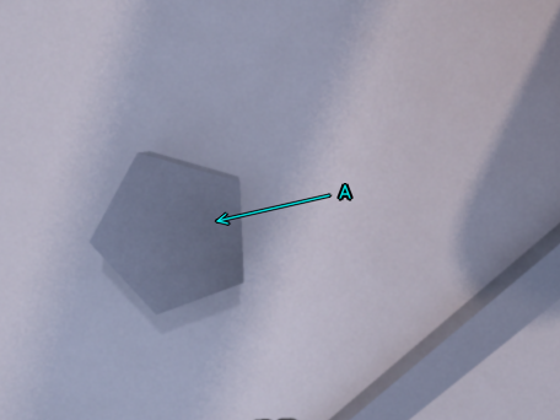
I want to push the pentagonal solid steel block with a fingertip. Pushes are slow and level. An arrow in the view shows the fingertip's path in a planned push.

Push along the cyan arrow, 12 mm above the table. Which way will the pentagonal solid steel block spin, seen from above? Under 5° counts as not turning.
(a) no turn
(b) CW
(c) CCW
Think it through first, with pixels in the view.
The push goes from (329, 195) to (217, 221).
In the view, it goes mostly left.
The center of mass is at (177, 231).
The push's line passes through the center of mass.
Pushing left, through the center of mass, slides it with almost no turn.
Answer: a
